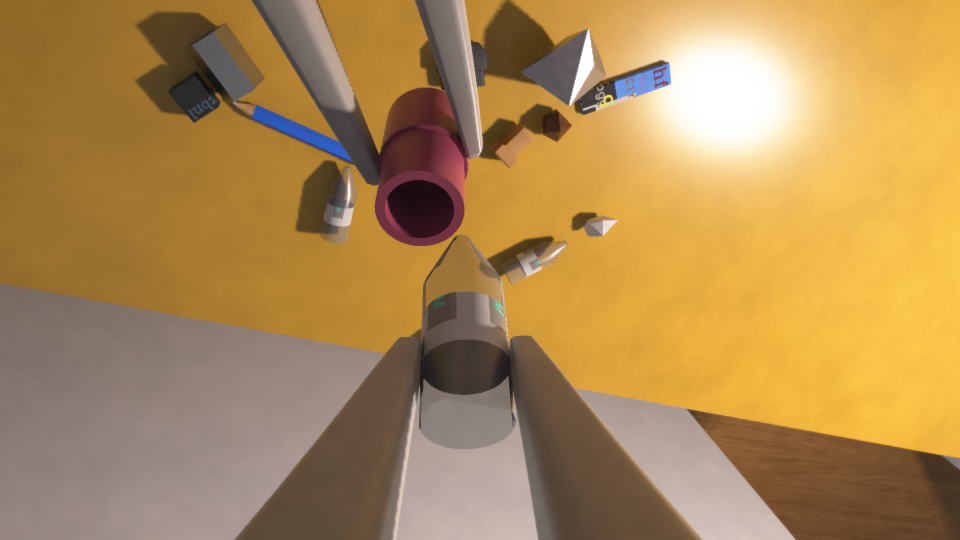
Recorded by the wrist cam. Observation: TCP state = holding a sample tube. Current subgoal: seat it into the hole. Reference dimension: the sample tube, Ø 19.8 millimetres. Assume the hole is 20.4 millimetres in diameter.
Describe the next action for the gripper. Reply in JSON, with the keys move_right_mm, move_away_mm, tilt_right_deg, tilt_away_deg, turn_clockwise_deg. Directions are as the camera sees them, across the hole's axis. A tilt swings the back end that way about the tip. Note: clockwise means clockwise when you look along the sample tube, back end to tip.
{"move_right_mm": -12.1, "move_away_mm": 3.5, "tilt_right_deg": -2, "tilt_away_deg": -6, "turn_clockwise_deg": 0}
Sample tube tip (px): (461, 241)
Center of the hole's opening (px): (419, 210)
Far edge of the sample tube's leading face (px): (460, 248)
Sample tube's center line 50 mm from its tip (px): (466, 398)
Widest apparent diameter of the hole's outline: 69 px
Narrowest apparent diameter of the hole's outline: 58 px
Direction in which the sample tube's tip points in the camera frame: [-0.03, -0.69, 0.72]
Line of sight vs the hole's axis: 33°
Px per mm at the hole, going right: 3.4
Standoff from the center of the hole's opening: 19.7 mm
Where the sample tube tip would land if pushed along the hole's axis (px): (461, 202)
